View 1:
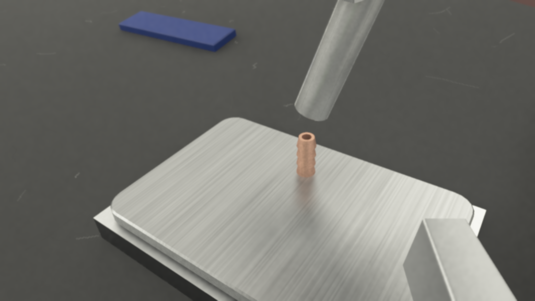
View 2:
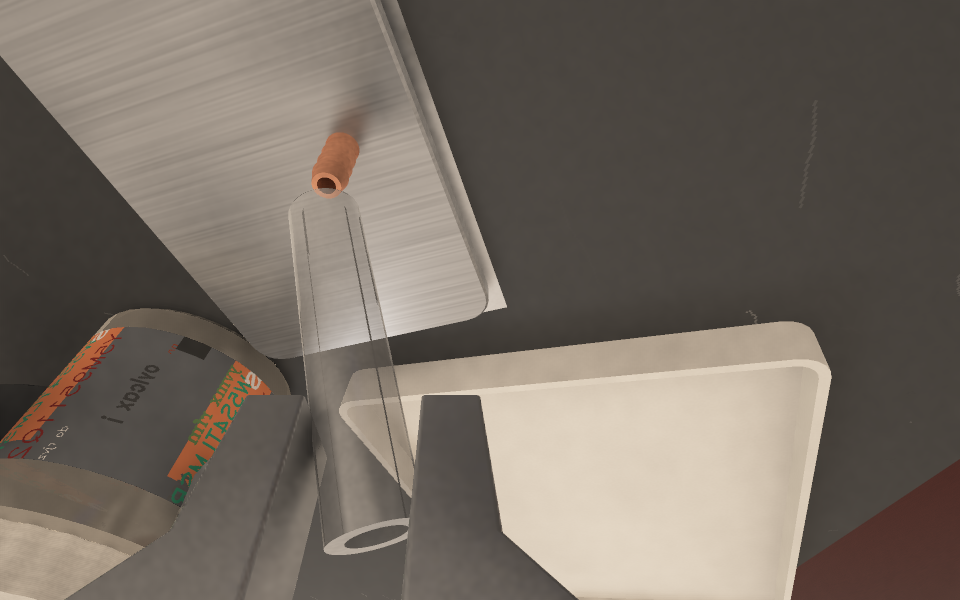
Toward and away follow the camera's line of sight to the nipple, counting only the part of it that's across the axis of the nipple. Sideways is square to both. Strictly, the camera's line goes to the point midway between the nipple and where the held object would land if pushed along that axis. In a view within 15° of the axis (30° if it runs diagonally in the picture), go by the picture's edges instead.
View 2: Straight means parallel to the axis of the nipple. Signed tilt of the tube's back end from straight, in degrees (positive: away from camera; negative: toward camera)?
+3°

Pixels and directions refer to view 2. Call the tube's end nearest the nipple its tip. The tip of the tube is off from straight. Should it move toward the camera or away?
away

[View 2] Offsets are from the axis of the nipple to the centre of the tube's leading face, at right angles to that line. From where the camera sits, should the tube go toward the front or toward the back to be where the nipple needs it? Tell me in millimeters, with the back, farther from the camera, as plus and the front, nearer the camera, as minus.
+1 mm

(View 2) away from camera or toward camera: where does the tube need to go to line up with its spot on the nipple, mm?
away from camera, 1 mm

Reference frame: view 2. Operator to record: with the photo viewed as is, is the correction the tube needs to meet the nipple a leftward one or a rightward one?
Leftward

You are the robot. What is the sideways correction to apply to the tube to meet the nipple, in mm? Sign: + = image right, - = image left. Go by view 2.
-1 mm

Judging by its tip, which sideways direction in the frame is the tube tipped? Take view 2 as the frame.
Left

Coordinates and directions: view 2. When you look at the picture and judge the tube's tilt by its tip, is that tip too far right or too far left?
The tip is too far left.

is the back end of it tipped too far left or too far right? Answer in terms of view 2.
right
